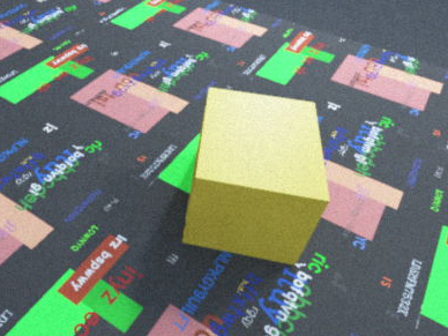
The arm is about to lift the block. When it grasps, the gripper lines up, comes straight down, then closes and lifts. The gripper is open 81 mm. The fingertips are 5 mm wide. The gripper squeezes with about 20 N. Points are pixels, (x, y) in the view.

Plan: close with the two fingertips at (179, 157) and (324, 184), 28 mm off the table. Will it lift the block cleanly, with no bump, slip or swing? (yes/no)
yes
